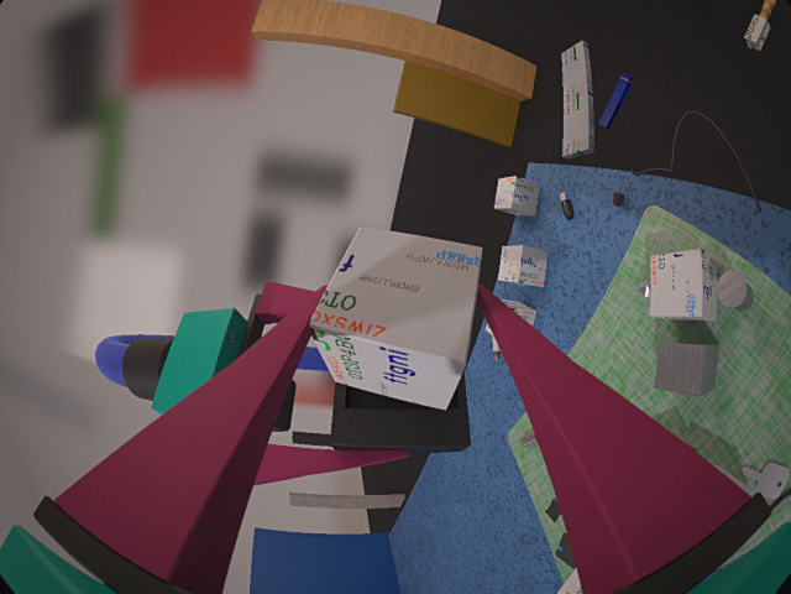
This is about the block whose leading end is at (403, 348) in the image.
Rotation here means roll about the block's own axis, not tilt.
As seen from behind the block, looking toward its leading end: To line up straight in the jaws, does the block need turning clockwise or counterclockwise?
counterclockwise
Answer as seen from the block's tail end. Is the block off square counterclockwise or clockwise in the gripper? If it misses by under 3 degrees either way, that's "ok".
clockwise
